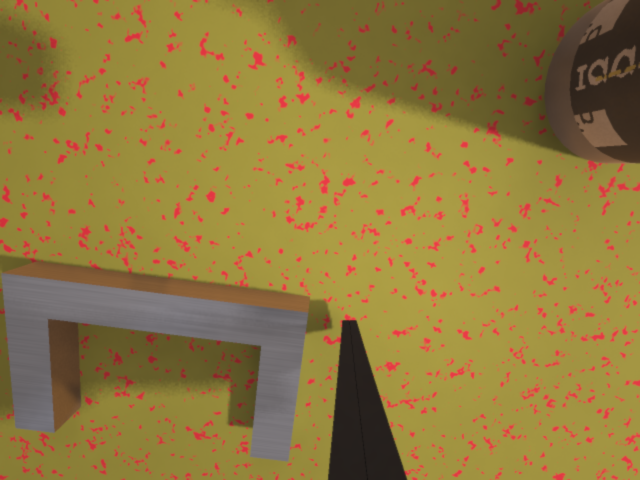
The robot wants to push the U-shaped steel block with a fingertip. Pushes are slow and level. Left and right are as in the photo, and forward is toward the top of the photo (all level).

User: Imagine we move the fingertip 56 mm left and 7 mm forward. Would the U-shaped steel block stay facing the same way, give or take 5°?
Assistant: No
